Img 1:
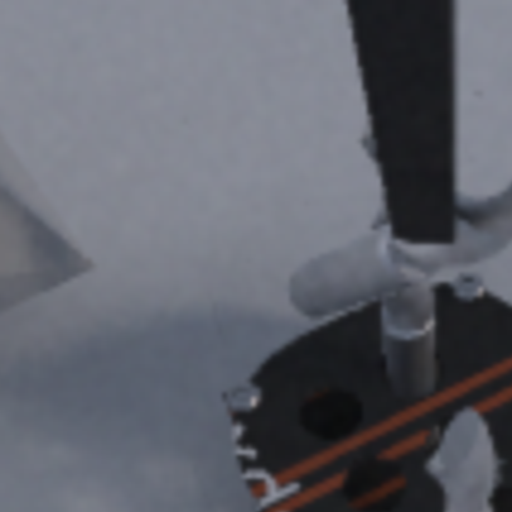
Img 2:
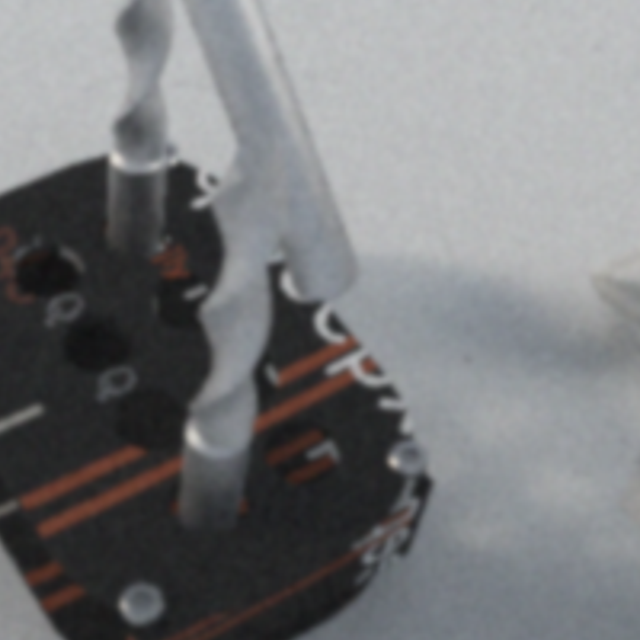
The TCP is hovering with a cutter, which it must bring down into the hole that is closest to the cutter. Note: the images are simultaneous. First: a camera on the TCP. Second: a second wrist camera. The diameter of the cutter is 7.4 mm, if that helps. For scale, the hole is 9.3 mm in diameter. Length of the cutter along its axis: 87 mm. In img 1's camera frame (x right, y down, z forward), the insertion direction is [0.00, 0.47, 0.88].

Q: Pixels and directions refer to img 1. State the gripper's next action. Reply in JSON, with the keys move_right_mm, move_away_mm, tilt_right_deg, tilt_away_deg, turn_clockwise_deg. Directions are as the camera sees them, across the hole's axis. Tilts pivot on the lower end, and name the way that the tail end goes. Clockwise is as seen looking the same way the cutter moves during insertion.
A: {"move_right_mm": -0.9, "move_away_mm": 0.2, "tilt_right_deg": -16, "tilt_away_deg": 27, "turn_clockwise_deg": 0}

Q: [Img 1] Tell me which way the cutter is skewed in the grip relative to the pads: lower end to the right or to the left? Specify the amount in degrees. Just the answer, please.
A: left, 22 degrees

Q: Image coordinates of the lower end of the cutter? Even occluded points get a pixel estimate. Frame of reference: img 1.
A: (314, 290)

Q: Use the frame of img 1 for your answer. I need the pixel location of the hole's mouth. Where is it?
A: (330, 411)

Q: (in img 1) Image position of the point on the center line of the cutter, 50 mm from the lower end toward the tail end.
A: (449, 233)

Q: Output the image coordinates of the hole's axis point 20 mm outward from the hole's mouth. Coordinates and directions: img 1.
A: (318, 346)

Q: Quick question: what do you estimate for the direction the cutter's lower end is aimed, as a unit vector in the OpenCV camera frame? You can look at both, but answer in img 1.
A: [-0.37, 0.08, 0.93]

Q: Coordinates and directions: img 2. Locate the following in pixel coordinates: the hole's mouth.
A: (302, 451)

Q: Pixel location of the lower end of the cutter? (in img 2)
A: (329, 284)

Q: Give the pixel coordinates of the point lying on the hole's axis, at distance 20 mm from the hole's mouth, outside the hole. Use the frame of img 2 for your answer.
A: (321, 363)

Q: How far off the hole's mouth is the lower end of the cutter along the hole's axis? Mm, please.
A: 35.2 mm

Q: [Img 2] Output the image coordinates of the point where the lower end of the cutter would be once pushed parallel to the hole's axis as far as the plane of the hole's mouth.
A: (295, 451)

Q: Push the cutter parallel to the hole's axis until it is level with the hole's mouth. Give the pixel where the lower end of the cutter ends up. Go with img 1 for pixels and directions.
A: (337, 410)

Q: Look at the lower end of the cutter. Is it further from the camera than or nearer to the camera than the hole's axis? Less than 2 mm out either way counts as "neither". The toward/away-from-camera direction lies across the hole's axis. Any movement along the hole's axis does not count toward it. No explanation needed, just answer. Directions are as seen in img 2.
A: neither

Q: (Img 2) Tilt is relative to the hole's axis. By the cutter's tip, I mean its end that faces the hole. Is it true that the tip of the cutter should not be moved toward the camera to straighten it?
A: Yes
